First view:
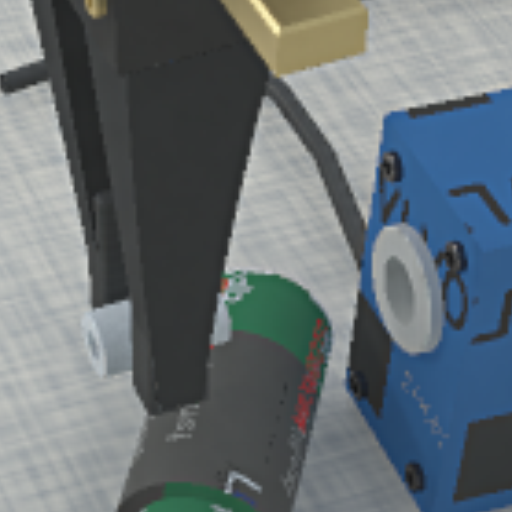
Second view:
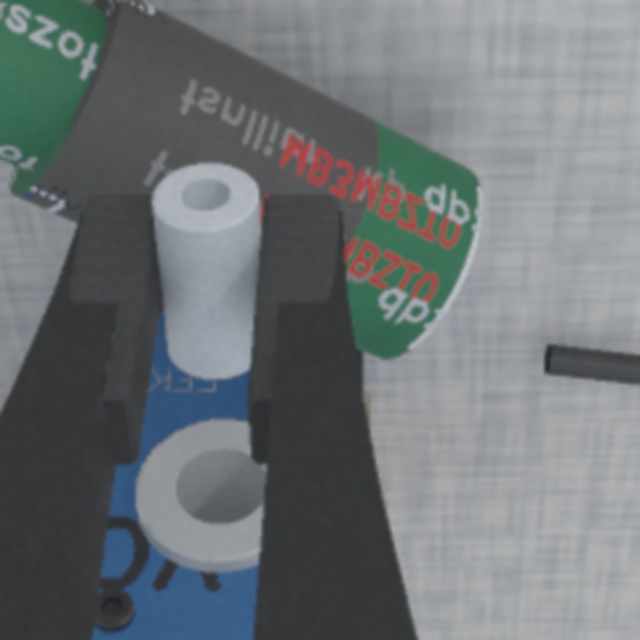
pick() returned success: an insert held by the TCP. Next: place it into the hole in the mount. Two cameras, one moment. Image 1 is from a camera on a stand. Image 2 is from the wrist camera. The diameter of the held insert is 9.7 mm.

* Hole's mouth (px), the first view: x=399, y=290
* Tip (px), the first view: x=217, y=308
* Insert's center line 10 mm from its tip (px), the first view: x=151, y=328
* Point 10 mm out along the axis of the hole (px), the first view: x=336, y=304
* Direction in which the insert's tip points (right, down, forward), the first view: [0.94, -0.28, 0.19]
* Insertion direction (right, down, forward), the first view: [0.95, -0.20, 0.23]
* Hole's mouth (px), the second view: x=221, y=485
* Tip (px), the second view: x=217, y=342
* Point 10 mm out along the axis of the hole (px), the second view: x=218, y=430
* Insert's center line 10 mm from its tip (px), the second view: x=211, y=267
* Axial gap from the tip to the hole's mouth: 28 mm
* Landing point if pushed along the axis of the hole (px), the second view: x=227, y=512
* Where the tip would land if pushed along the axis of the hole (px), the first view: x=399, y=268
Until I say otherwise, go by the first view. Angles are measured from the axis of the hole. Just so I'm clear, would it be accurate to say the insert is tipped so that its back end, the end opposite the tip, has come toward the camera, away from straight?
No
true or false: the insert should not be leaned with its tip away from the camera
false
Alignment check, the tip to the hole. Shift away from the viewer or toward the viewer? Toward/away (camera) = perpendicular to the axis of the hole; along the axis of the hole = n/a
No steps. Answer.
Away
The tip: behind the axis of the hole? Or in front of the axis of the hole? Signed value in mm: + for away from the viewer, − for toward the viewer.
-2
